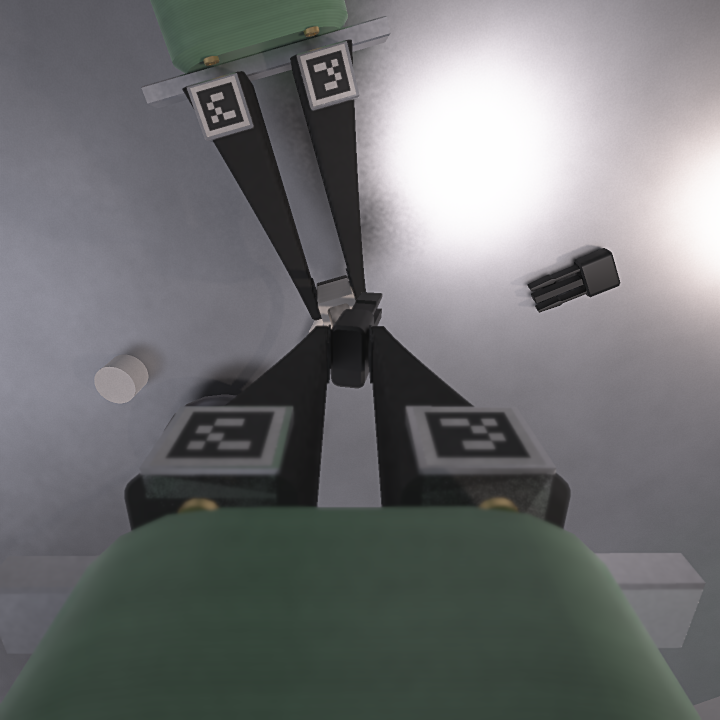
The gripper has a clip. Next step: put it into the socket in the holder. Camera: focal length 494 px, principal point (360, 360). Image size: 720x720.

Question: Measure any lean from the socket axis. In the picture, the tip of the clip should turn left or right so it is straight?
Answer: left
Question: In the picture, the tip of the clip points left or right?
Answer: right
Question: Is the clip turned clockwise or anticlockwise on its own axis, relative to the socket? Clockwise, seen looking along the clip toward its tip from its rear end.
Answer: Clockwise
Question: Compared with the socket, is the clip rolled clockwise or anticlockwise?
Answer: Clockwise
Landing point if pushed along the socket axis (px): (369, 305)
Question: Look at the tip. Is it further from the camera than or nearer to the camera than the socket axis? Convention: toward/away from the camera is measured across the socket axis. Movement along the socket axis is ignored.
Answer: Nearer
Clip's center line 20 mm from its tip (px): (361, 331)
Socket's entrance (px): (343, 326)
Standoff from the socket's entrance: 8.5 mm
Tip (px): (371, 311)
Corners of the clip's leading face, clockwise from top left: (361, 291), (382, 293), (381, 330), (361, 329)
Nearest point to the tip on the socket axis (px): (345, 333)
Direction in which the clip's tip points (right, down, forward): [0.20, -0.42, 0.88]
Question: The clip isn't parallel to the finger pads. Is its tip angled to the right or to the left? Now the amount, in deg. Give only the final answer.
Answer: Right, 12°
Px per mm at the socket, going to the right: 2.5
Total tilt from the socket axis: 17°
